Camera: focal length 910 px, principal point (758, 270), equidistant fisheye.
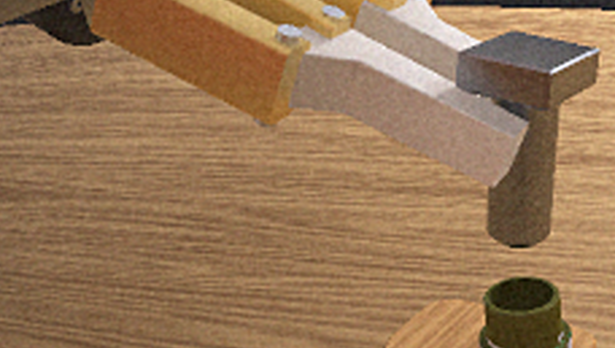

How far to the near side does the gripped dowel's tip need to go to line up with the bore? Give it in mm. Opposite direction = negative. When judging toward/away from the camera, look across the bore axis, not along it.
0.2
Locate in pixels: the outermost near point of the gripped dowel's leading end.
(518, 248)
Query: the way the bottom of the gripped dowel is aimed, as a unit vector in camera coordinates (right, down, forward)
[-0.16, 0.87, 0.47]
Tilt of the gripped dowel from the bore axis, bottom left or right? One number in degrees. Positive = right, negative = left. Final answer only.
-6
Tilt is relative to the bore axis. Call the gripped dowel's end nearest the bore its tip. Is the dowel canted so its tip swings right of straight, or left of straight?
Left
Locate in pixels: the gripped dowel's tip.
(518, 237)
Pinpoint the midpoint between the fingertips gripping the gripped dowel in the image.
(530, 135)
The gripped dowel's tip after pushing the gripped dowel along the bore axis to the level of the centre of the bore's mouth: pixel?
(522, 293)
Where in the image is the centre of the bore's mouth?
(521, 294)
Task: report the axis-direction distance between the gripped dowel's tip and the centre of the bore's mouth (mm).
13.3
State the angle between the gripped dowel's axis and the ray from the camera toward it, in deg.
62
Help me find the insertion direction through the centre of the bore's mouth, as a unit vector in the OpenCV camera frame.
[-0.06, 0.87, 0.48]
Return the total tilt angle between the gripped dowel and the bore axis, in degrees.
6
